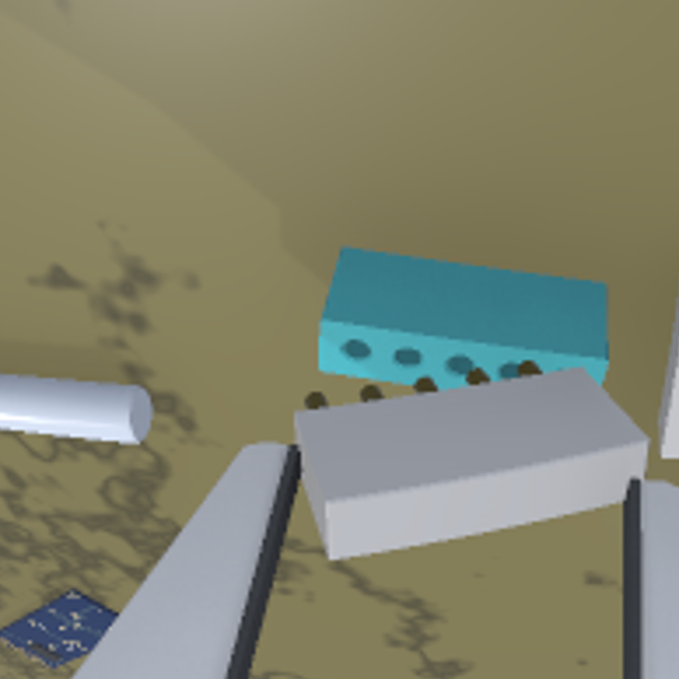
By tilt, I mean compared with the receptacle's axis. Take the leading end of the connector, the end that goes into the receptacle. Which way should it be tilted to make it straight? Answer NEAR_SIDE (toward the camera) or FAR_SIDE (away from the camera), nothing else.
NEAR_SIDE

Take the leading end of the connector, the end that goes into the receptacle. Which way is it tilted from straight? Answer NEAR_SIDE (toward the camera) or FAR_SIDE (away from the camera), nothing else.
FAR_SIDE

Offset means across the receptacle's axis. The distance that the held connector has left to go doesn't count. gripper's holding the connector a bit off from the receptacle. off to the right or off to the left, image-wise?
to the left

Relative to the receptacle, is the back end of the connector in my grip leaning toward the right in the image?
Yes

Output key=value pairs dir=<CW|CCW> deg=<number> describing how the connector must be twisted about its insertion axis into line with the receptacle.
dir=CW deg=4

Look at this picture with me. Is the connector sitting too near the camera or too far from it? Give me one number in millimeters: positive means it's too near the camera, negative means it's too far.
+2.6 mm

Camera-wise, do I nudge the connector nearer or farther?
farther
